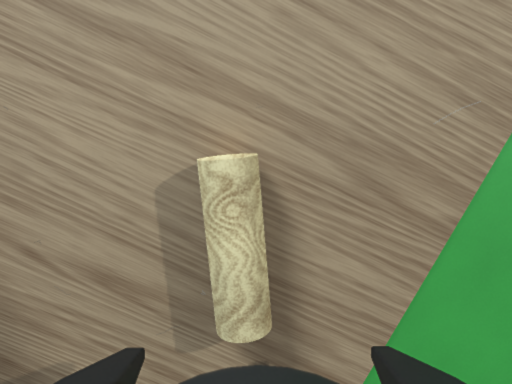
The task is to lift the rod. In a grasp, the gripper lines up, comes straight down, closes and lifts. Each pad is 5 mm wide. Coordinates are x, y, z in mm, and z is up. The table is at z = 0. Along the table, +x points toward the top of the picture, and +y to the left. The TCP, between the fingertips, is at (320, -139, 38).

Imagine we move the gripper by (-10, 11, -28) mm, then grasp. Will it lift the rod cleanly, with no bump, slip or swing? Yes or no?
No

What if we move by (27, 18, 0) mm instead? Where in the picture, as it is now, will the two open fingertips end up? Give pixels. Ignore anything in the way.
(90, 285) and (325, 284)

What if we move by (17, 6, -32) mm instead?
(151, 275) and (339, 274)

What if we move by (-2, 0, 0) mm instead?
(145, 356) and (370, 355)
